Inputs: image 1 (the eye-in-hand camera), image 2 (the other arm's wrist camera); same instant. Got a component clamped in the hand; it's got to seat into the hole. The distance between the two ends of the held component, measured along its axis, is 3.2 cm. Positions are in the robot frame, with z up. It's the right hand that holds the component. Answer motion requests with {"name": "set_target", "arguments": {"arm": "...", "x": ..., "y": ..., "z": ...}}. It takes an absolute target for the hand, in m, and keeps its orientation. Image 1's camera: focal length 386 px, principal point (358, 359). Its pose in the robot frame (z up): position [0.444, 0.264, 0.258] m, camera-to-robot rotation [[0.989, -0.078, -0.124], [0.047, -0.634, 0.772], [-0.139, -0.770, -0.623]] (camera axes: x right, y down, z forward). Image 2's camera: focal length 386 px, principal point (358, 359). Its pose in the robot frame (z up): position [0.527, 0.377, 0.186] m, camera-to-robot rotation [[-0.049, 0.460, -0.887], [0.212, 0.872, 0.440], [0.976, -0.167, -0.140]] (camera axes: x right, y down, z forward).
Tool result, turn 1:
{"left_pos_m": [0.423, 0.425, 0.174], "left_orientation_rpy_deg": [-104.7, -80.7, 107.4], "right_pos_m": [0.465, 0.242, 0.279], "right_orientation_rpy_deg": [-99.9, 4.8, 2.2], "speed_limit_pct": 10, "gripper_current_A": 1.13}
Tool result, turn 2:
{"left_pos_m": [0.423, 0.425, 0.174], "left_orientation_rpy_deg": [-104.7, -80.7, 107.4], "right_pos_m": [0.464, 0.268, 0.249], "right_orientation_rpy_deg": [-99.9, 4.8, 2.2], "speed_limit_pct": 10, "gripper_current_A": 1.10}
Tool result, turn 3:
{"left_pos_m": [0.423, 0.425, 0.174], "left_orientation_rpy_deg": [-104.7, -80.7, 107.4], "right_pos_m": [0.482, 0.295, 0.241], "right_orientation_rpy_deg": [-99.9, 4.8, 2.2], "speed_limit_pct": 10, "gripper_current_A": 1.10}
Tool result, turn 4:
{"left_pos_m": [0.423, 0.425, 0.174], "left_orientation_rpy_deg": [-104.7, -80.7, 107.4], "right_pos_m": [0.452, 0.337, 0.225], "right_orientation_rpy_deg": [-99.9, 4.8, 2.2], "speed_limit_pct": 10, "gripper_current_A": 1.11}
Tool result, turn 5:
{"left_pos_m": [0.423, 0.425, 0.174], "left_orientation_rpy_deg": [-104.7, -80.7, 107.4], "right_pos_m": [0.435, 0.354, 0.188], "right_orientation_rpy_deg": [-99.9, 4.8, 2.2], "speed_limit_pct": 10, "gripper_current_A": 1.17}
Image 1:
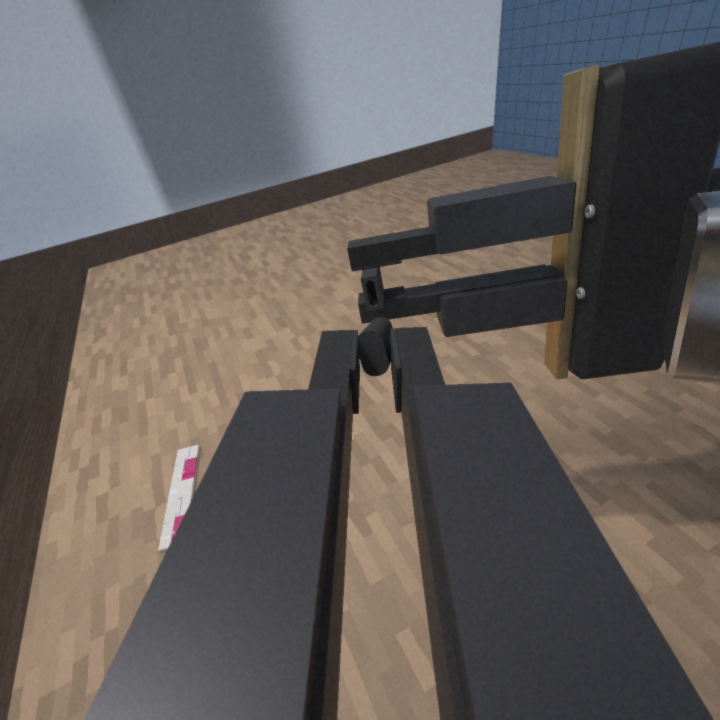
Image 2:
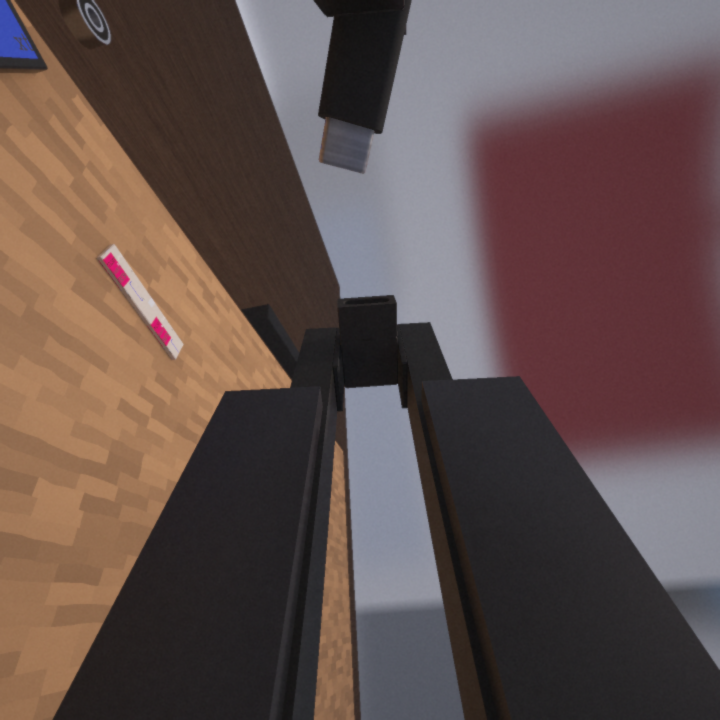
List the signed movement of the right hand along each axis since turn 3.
[-0.047, 0.059, -0.053]

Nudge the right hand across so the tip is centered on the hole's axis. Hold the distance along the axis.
{"name": "set_target", "arguments": {"arm": "right", "x": 0.429, "y": 0.354, "z": 0.191}}
